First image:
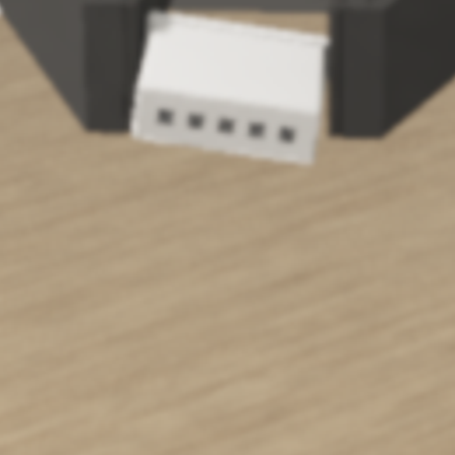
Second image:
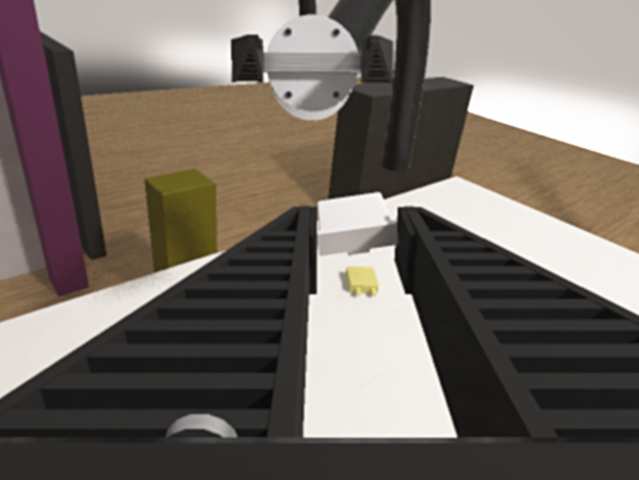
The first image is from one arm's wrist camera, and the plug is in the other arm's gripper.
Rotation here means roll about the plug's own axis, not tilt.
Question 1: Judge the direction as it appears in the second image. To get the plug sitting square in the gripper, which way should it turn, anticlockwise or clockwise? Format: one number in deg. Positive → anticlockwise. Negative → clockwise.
-8
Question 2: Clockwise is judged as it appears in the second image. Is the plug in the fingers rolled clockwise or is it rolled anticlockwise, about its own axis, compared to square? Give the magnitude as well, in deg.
8° anticlockwise
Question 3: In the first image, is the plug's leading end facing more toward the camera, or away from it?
Toward
